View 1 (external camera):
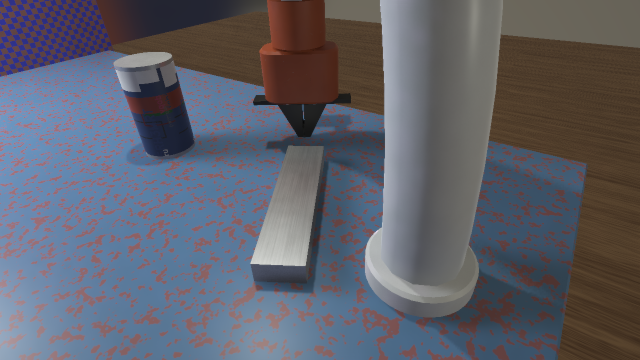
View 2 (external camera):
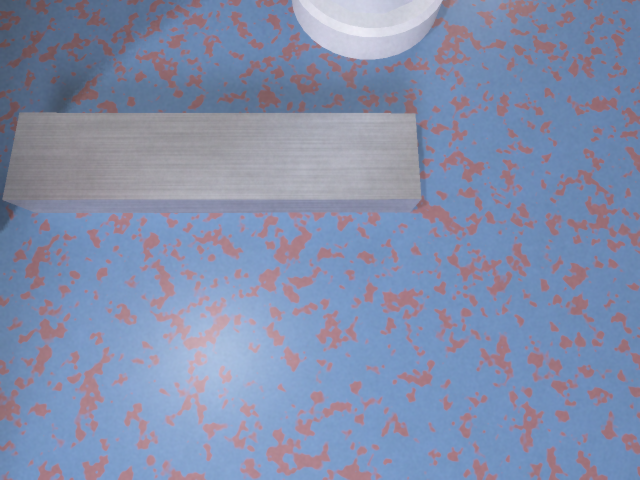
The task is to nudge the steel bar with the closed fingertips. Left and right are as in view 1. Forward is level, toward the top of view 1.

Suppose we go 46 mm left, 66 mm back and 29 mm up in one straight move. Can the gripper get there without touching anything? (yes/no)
yes
